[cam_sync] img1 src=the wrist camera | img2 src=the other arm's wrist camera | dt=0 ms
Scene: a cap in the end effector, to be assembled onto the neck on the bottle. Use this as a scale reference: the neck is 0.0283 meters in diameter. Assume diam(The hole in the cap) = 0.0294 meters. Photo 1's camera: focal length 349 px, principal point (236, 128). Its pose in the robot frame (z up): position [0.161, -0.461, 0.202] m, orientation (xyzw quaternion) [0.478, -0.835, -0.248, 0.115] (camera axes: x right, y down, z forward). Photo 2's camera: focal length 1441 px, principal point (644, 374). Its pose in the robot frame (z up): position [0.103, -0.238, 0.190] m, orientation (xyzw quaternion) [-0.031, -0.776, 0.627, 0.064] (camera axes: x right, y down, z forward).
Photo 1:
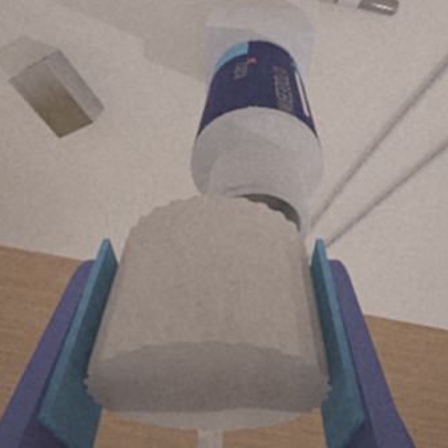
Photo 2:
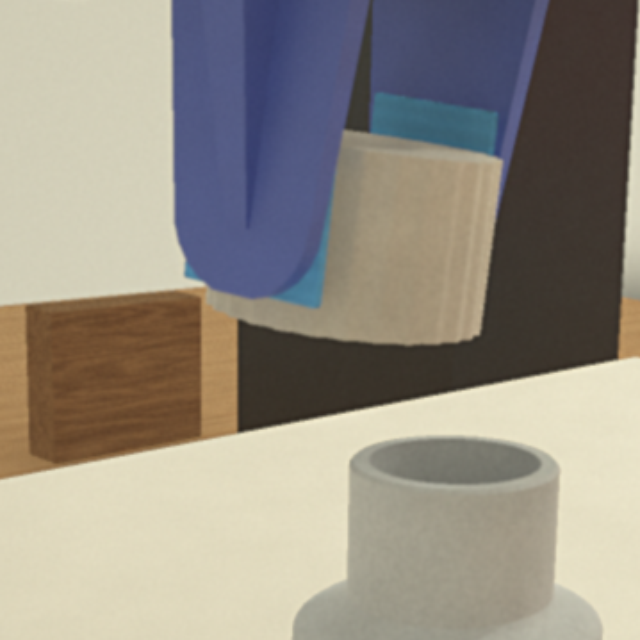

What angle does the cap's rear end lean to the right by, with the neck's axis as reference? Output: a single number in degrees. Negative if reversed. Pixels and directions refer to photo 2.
+5

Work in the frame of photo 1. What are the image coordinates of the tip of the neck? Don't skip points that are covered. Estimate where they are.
(256, 226)

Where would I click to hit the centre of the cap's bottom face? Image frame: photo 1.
(216, 256)

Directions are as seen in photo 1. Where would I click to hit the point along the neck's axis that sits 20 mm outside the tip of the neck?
(256, 298)

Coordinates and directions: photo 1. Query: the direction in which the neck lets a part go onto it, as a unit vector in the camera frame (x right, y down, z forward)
[0.05, -0.52, 0.85]

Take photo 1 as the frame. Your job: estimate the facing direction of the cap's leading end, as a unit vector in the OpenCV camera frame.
[0.00, -0.59, 0.81]

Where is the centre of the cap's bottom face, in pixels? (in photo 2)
(345, 313)

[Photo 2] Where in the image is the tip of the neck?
(455, 460)

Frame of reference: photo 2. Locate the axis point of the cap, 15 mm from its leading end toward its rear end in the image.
(358, 199)

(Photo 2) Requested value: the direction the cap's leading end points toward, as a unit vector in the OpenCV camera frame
[-0.15, 0.97, 0.19]

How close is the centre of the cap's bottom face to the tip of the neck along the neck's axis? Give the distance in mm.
19.6 mm

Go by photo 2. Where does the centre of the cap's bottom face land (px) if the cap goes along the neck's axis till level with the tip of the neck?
(343, 459)

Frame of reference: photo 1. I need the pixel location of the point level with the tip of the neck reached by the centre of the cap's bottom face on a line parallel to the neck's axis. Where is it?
(224, 189)
